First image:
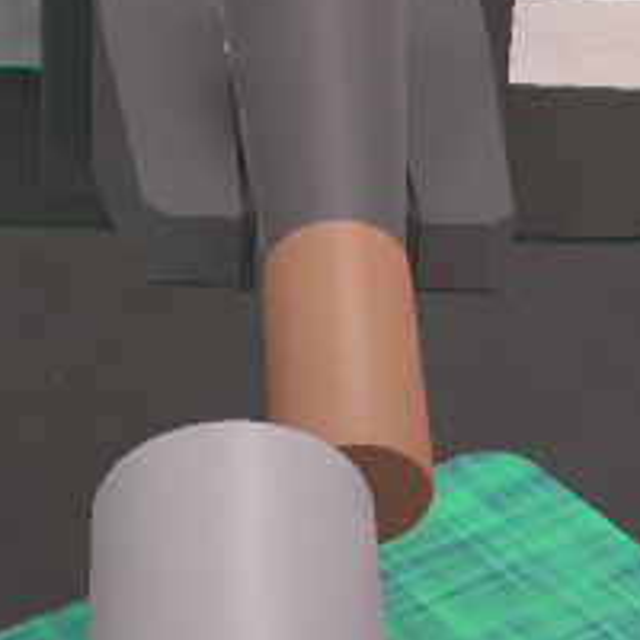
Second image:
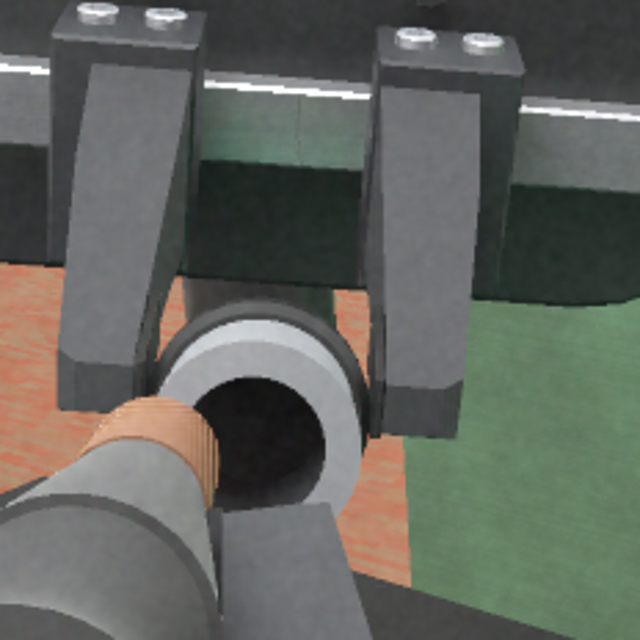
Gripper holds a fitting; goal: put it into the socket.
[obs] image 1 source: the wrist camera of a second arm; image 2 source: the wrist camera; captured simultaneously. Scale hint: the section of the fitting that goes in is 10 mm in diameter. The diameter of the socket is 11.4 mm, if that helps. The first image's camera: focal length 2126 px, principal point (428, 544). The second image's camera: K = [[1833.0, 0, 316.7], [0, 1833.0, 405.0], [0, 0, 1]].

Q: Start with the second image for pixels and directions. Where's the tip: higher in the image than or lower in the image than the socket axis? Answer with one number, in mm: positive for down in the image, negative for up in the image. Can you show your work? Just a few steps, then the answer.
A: Tip at (155, 460), socket at (252, 449)
Gap along the axis ≈ 1.5 mm
Pushed straight in, it lands at (156, 456)
Its miss has a component of 7.2 px down in the image
Scale that way ≈ 12.75 px/mm
Offset = 7.2 / 12.75 = 0.6 mm
Answer: 0.6

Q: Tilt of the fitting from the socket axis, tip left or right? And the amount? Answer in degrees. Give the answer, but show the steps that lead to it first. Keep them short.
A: Tip at (155, 460)
50 mm back along its center line: (79, 625)
If it were straight, that would be at (79, 625)
The difference has a component of 0.0 px left
At about 20.2 px/mm, that's 0.0 / 20.2 = 0.0 mm
Its back end leans asin(0.0 / 50) = 0° that way
Answer: 0 degrees
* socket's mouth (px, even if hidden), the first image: (233, 519)
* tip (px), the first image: (354, 498)
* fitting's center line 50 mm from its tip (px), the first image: (314, 18)
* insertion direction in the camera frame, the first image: [0.08, 0.75, -0.66]
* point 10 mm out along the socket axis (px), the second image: (249, 471)
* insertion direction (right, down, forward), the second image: [-0.01, -0.13, 0.99]
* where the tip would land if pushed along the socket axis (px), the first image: (356, 516)

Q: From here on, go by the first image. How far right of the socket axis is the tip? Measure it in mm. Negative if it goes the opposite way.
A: 7.4

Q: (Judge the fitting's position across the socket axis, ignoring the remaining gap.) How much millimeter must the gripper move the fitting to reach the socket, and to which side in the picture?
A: 7.4 mm to the left
